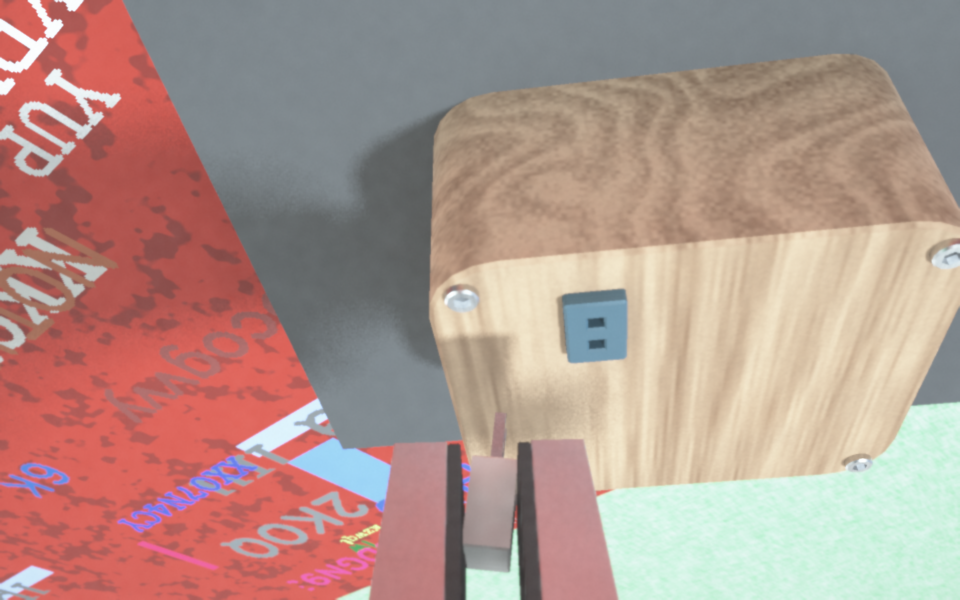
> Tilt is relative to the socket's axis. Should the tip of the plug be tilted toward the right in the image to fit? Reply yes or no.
no
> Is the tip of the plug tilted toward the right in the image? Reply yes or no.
yes
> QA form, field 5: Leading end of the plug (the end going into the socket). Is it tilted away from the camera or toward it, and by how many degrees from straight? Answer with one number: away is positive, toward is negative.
-6.8°
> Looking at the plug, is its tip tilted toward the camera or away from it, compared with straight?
toward
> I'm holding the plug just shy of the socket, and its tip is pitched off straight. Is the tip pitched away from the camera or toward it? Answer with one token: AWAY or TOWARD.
TOWARD
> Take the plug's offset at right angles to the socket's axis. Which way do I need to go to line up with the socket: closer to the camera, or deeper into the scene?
Closer to the camera.
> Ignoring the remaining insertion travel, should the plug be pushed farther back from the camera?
No.
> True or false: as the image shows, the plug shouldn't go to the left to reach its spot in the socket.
True
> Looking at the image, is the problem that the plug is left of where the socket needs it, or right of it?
It's left of it.
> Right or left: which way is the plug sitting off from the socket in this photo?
left
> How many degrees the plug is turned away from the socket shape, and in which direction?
5.4° clockwise
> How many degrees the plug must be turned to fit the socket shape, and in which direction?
5.4° counterclockwise
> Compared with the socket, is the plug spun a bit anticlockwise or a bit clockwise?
clockwise
